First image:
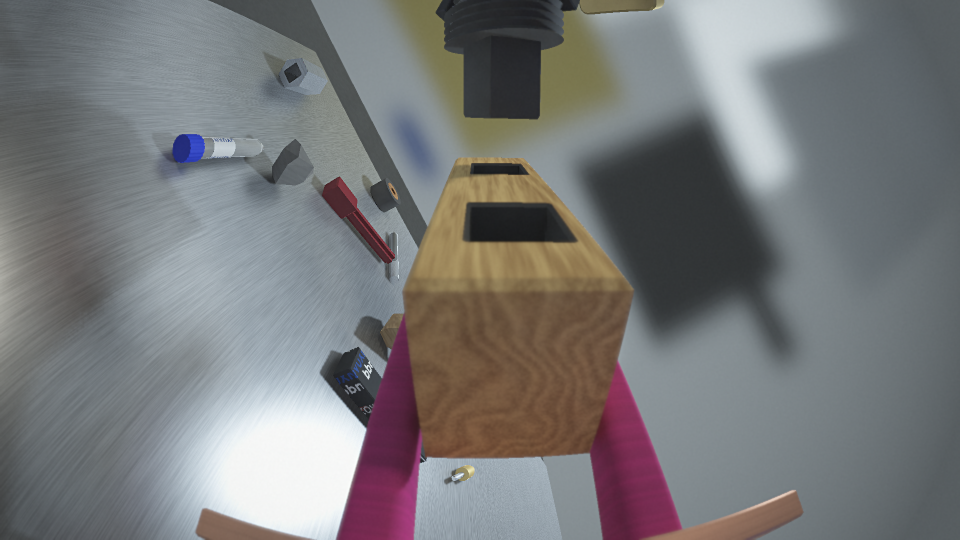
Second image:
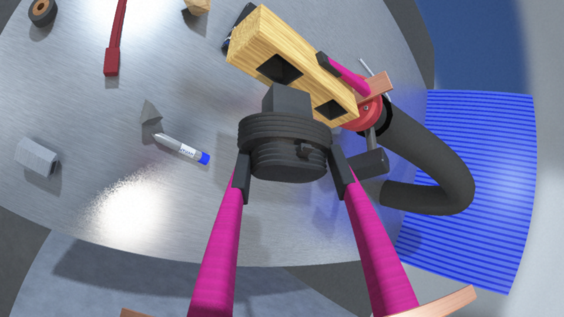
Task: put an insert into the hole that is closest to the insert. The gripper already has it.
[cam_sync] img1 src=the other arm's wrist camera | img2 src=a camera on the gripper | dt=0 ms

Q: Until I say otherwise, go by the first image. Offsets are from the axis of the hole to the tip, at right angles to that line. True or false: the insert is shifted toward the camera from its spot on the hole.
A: True

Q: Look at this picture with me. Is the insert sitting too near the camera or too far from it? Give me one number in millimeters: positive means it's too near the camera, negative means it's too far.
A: +4.0 mm
